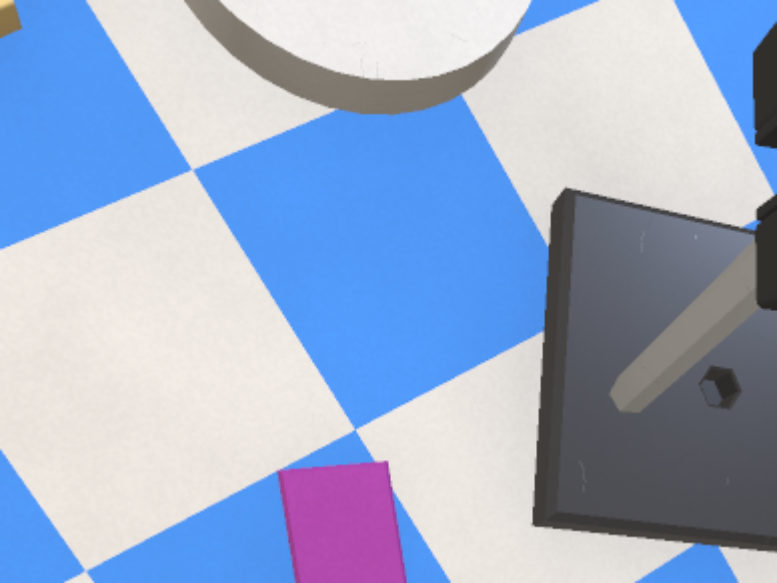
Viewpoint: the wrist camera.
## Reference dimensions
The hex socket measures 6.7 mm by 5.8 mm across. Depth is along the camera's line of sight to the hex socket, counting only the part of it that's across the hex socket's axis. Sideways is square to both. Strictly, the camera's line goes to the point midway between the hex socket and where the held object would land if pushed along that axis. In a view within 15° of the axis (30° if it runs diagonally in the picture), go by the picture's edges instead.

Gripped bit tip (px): [628, 395]
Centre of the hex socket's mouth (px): [720, 387]
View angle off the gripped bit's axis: 24°
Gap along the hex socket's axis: 8 mm
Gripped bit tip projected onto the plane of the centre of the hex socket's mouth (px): [611, 406]
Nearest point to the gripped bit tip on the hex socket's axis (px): [741, 376]

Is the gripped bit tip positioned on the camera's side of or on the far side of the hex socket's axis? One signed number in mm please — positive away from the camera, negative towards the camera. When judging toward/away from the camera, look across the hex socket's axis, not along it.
-18

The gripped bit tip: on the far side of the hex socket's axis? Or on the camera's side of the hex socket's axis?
Camera's side

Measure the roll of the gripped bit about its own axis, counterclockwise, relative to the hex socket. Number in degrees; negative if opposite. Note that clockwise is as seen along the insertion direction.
+5

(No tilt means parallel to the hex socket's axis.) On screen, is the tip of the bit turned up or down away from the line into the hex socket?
down

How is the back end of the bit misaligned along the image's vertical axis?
Tilted up
